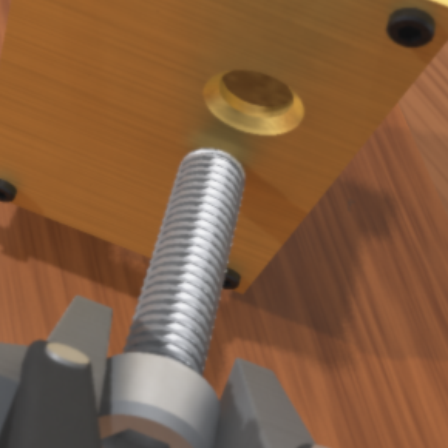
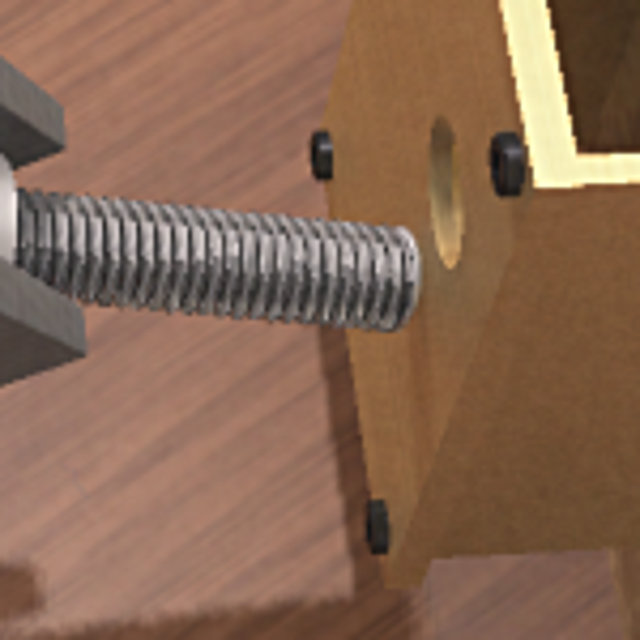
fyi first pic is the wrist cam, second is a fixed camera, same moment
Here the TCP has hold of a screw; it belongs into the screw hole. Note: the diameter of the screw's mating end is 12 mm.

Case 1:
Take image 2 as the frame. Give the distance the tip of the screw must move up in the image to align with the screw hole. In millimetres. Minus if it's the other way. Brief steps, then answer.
Tip at (400, 280), screw hole at (445, 190)
Gap along the axis ≈ 1.7 mm
Pushed straight in, it lands at (415, 279)
Its miss has a component of 87.2 px down in the image
Scale that way ≈ 9.42 px/mm
Offset = 87.2 / 9.42 = 9.3 mm
So: 9.3
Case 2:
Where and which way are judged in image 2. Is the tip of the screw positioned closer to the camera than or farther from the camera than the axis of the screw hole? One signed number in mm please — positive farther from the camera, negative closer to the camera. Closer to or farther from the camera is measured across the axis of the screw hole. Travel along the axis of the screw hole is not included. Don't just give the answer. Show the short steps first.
Image 2: tip at (400, 280), screw hole at (445, 190)
Image 1: tip at (212, 173), screw hole at (252, 103)
Let g be the gap along the axis, d the offset away from image 2's camera, and s the offset downward in image 2
s ≈ 9.3 mm
In image 2 it looks 5.5 mm out along the axis: 0.98 g + 0.21 d = 5.5
In image 1 it looks -3.3 mm across the axis (right is positive): -0.58 d + 0.82 s = -3.3
Solving: g = 1.6 mm, d = 18.8 mm
So: 18.8
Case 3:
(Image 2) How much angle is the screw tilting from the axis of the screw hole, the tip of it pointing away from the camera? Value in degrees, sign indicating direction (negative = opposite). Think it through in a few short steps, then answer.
If it were straight, the screw would be seen about 79° from end-on
It's seen about 65° from end-on
Its back end leans 79 - 65 = 14° closer to the camera, so its tip points farther from the camera
So: 14
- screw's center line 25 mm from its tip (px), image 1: (185, 277)
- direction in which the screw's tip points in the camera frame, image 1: [0.23, -0.55, 0.80]
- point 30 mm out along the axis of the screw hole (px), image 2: (160, 204)
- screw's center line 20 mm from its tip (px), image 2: (231, 264)
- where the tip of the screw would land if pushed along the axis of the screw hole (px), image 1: (215, 165)
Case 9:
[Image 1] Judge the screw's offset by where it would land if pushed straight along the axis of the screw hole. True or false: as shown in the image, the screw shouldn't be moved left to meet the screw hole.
True
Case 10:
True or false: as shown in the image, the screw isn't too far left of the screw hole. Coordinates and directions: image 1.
False
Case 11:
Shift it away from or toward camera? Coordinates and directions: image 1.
Toward
